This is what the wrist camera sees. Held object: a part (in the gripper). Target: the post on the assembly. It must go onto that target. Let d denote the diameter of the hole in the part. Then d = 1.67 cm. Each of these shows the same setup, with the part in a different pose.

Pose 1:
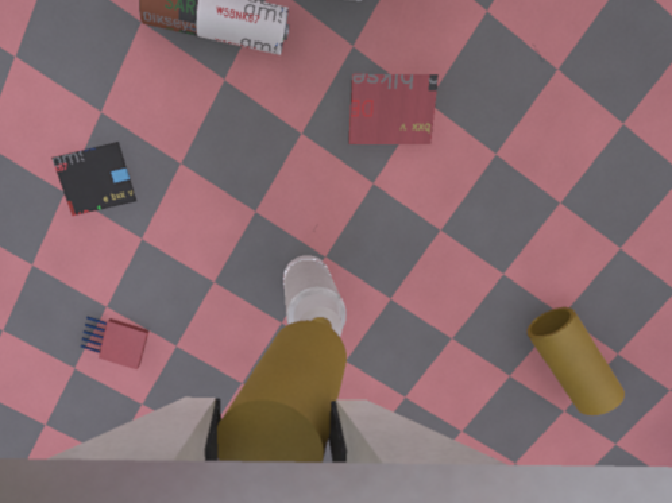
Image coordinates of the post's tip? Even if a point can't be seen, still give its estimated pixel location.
[322, 337]

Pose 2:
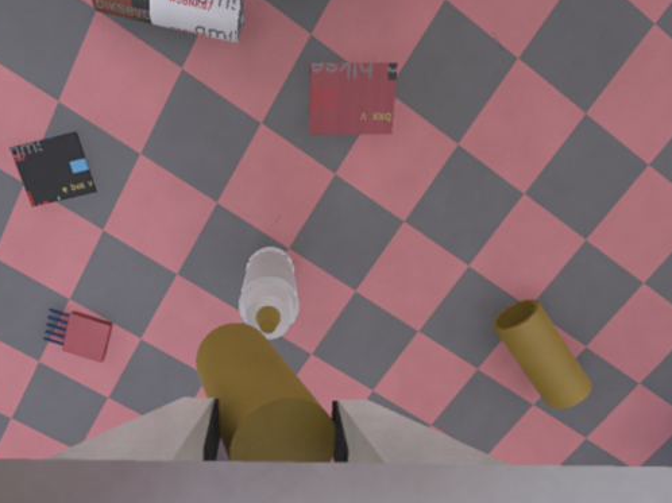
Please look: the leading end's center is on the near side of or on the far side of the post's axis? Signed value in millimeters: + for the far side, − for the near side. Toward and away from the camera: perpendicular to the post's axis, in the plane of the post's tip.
5.8
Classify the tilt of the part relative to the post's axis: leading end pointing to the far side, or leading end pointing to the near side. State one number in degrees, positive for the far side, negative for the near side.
2
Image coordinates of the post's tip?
[268, 326]

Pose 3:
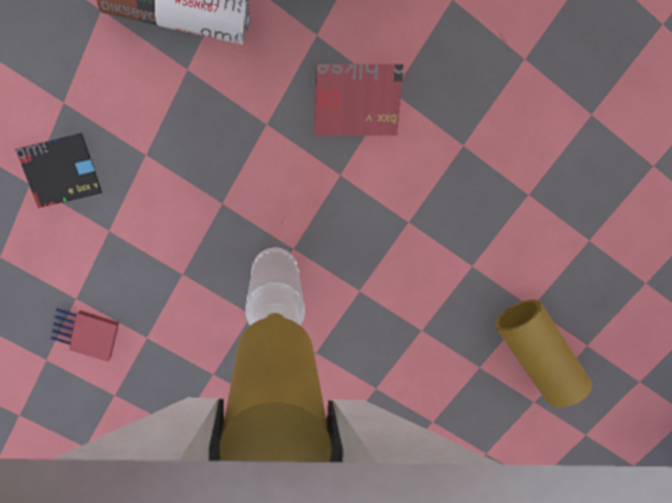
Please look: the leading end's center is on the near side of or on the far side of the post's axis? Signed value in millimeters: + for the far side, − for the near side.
0.0
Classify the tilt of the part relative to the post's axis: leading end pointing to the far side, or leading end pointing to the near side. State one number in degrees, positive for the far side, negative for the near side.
0
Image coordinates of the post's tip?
[275, 334]

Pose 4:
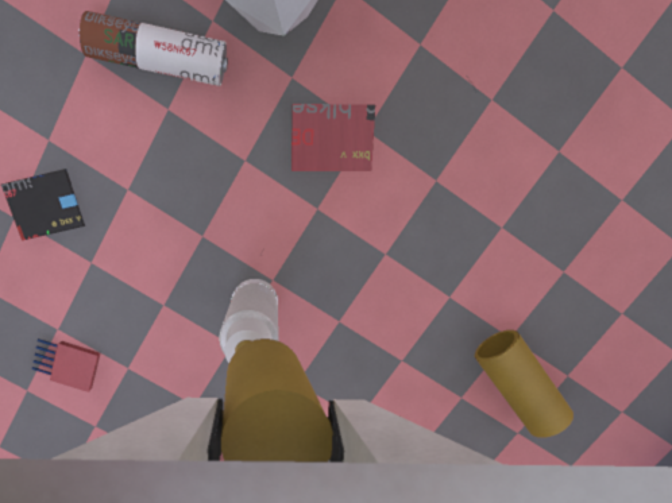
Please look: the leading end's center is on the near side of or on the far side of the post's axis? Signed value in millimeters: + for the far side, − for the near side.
-0.7
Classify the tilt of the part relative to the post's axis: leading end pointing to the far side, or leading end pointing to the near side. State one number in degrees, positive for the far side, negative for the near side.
6
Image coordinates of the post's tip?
[245, 360]

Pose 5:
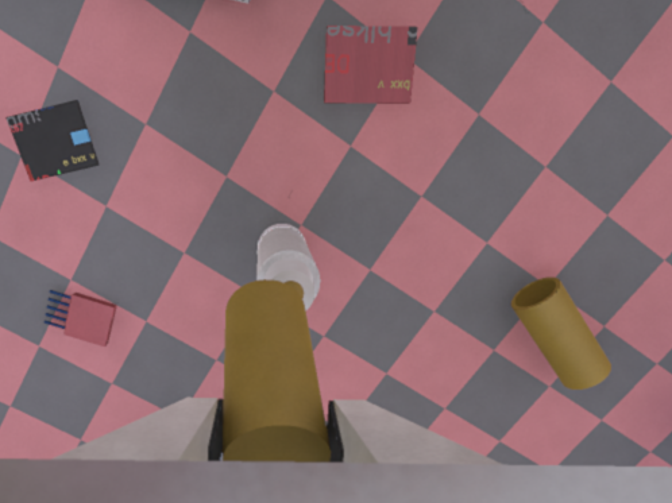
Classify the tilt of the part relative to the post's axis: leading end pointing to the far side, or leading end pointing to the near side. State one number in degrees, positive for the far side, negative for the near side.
-19
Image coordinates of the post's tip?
[292, 302]

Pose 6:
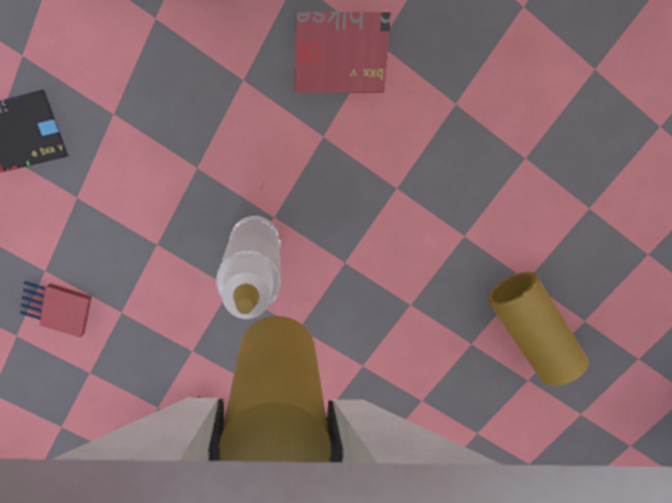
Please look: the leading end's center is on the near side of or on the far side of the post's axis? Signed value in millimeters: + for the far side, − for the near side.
9.6
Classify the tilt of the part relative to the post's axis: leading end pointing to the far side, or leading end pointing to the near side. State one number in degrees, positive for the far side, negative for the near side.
2
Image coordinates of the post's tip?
[244, 306]

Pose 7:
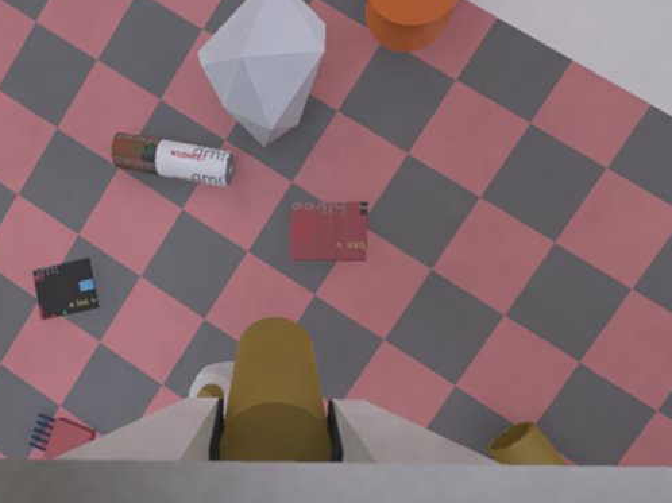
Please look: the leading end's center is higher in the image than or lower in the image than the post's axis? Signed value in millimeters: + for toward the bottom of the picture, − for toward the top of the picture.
-12.8
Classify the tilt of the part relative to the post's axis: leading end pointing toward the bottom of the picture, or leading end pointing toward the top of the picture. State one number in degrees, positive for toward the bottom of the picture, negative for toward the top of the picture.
-23
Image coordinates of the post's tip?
[204, 398]

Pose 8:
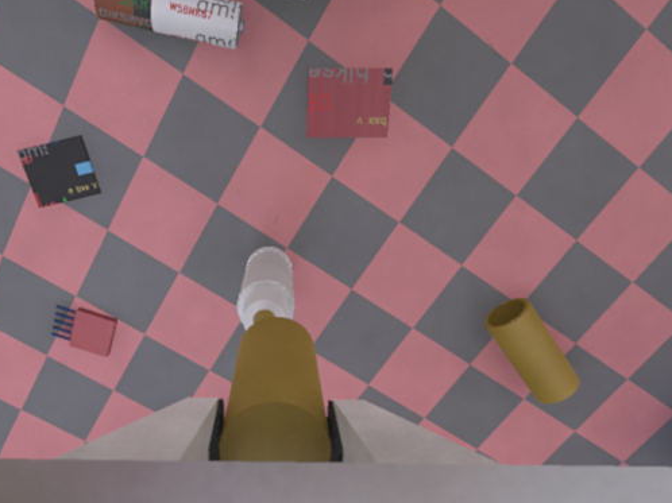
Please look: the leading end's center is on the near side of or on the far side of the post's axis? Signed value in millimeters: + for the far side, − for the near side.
-1.1
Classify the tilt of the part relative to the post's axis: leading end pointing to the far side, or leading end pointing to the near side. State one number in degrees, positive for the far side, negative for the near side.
0
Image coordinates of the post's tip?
[263, 329]
